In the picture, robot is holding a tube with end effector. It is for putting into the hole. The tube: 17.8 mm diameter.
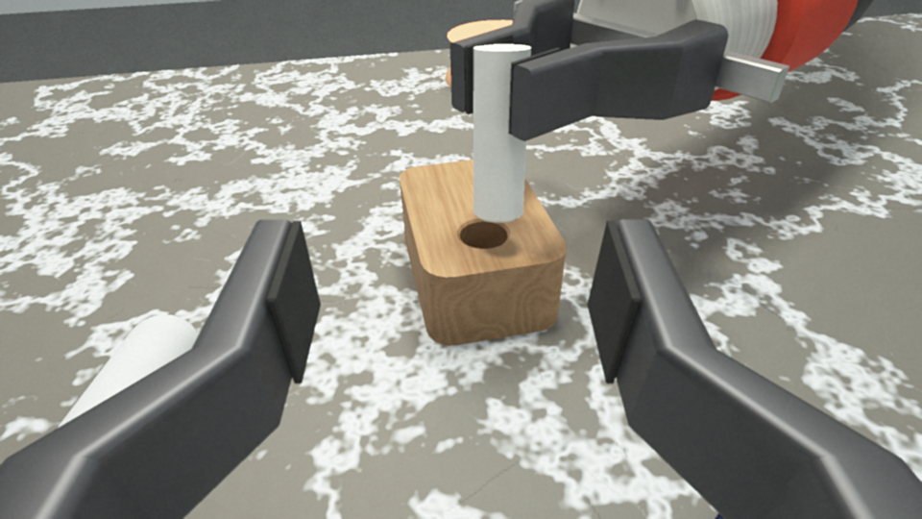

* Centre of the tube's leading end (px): [498, 213]
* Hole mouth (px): [483, 232]
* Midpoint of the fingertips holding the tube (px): [487, 90]
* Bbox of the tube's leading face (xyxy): [476, 205, 520, 222]
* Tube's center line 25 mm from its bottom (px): [499, 145]
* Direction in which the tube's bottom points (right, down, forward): [0.01, 0.89, 0.45]
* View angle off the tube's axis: 68.2°
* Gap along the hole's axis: 12.8 mm
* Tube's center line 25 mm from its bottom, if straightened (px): [499, 150]
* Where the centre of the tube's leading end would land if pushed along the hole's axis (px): [497, 242]
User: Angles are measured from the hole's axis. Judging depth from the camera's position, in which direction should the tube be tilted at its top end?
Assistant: Toward the camera's position
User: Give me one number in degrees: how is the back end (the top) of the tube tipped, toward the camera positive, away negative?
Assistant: -11.2°
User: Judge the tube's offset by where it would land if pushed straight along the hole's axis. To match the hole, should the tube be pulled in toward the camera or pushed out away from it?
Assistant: Pushed out
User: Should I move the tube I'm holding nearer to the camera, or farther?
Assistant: I should move it farther.
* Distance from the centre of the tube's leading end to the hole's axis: 8.0 mm
